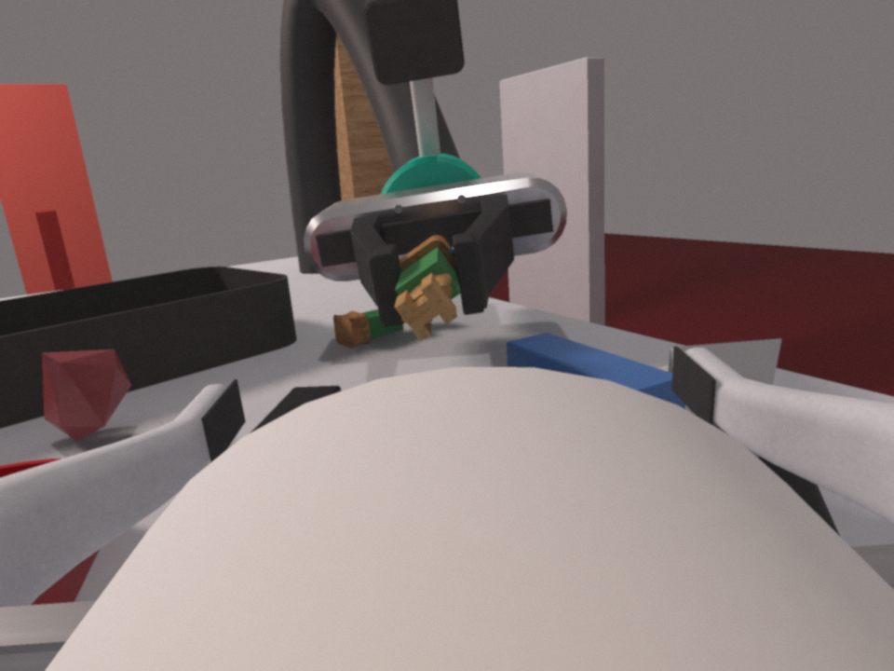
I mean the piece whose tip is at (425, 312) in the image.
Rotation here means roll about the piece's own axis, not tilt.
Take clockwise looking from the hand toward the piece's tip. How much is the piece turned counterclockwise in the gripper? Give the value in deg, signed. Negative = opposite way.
-26.5
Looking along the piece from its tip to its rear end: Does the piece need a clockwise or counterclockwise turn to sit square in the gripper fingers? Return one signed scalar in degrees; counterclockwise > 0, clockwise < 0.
-26.5
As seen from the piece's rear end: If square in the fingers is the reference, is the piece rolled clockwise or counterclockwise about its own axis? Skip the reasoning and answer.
clockwise
